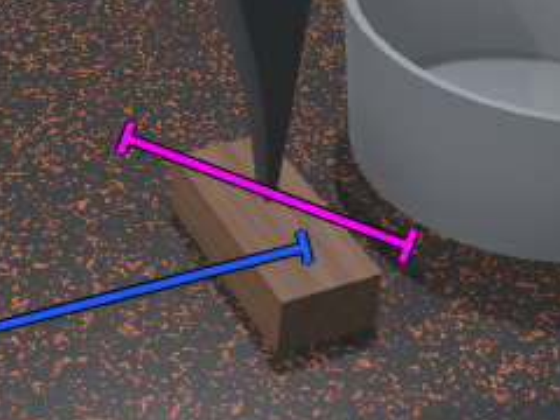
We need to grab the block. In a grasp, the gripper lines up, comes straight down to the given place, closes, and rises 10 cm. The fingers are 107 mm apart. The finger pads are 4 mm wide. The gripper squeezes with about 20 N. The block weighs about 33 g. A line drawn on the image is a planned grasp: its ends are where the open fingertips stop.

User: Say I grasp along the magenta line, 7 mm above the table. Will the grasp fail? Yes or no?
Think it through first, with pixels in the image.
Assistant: Open fingertips: (126, 137) and (407, 245)
Way in: clear.
The fingers overlap it by 14 mm from their tips.
They meet a corner or a slope.
That's too steep for friction to hold.
Answer: Yes
